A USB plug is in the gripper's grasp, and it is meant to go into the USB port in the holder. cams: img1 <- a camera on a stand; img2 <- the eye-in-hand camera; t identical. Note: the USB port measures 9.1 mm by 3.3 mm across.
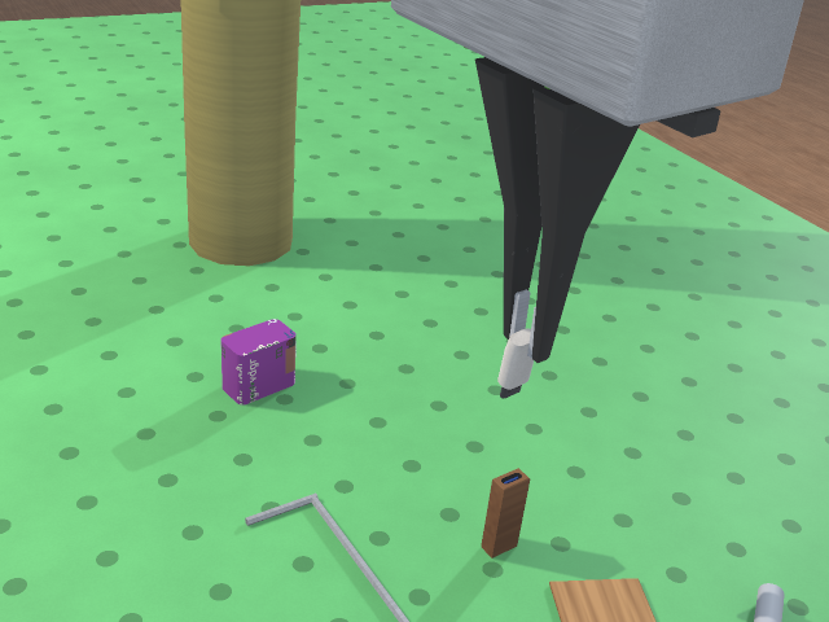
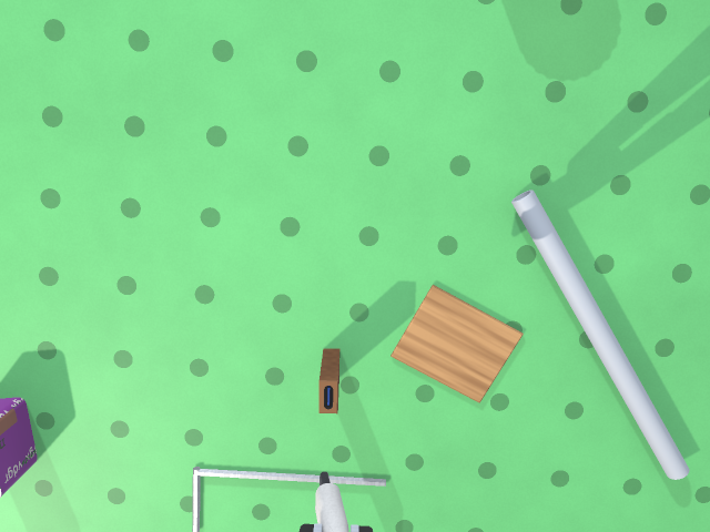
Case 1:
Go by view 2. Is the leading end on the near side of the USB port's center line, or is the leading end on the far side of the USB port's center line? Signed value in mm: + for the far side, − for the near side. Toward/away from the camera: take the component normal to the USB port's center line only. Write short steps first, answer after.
View 2: leading end at (323, 482), USB port at (328, 397)
View 1: leading end at (510, 393), USB port at (511, 478)
Let g be the gap along the axis, d the offset away from view 2's camera, and s the offset to the right in view 2
s ≈ 0.6 mm
In view 2 it looks 24.4 mm out along the axis: 0.4 g + 0.92 d = 24.4
In view 1 it looks 27.9 mm out along the axis: 0.76 g - 0.44 d - 0.48 s = 27.9
Solving: g = 41.9 mm, d = 8.3 mm
Final answer: 8.3

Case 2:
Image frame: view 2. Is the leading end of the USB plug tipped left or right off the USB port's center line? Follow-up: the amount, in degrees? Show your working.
Leading end at (323, 482)
10 mm back along its center line: (328, 506)
If it were straight, that would be at (322, 502)
The difference has a component of 6.8 px right
At about 3.62 px/mm, that's 6.8 / 3.62 = 1.9 mm
Its rear end leans asin(1.9 / 10) = 11° that way, so its leading end points left
Final answer: 11° left

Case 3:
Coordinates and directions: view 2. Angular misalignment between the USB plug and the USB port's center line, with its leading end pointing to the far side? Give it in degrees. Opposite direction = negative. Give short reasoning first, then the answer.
Leading end at (323, 482)
10 mm back along its center line: (328, 506)
If it were straight, that would be at (322, 502)
The difference has a component of 3.3 px to the far side
At about 3.27 px/mm, that's 3.3 / 3.27 = 1.0 mm
Its rear end leans asin(1.0 / 10) = 6° that way, so its leading end points to the near side
Final answer: -6
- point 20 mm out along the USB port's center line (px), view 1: (519, 436)
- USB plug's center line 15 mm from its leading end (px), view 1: (517, 363)
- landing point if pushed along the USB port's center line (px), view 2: (328, 419)
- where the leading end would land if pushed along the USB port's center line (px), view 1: (494, 486)

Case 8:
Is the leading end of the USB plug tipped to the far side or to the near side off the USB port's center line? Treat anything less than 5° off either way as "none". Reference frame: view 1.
far side
